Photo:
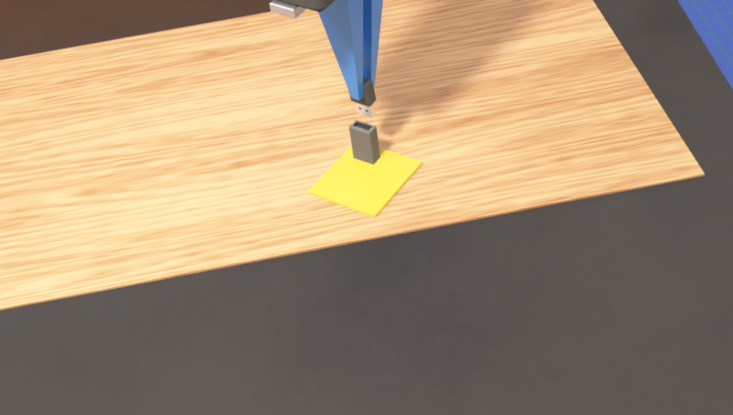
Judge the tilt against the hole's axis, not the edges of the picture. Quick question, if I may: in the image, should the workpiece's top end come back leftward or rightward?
It should come back 4° rightward.

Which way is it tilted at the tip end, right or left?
right

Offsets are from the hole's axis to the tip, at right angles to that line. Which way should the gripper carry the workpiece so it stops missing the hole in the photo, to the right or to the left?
It should carry it to the left.

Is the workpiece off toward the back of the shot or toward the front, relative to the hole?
Toward the back

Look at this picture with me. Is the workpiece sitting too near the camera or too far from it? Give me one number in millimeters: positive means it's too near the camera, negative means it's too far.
-7.9 mm
